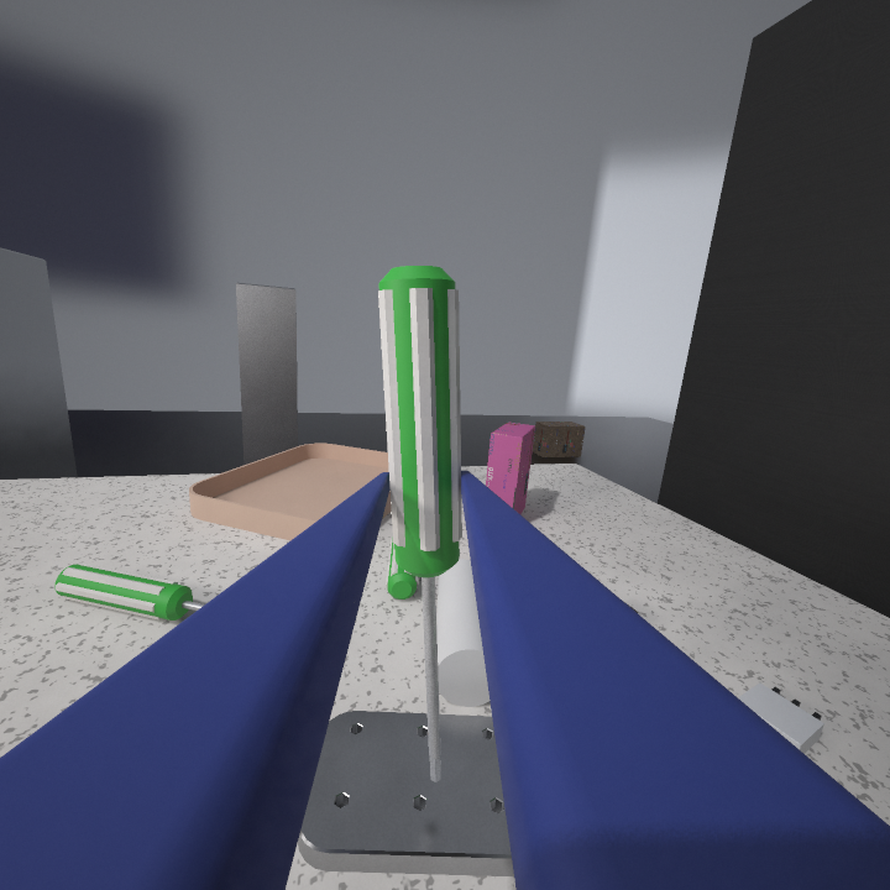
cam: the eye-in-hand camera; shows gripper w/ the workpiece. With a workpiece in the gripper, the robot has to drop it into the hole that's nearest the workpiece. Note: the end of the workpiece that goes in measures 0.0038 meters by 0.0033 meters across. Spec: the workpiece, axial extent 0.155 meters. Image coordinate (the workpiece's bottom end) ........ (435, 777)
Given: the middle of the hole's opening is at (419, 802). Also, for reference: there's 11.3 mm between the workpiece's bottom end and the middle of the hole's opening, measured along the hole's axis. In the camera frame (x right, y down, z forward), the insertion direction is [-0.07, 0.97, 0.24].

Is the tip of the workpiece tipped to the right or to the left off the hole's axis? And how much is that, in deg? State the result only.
Right, 5.4°

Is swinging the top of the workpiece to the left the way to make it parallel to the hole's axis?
No

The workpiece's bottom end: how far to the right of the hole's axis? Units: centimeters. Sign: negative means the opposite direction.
0.46

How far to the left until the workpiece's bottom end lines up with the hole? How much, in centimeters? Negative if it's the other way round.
0.46

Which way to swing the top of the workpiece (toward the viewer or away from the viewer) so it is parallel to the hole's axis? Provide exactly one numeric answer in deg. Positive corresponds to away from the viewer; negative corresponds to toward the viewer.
1.1
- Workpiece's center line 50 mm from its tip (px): (430, 648)
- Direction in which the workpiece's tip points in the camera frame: [0.02, 0.97, 0.26]
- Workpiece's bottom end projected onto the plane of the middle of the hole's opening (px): (433, 803)
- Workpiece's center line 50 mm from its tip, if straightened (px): (446, 646)
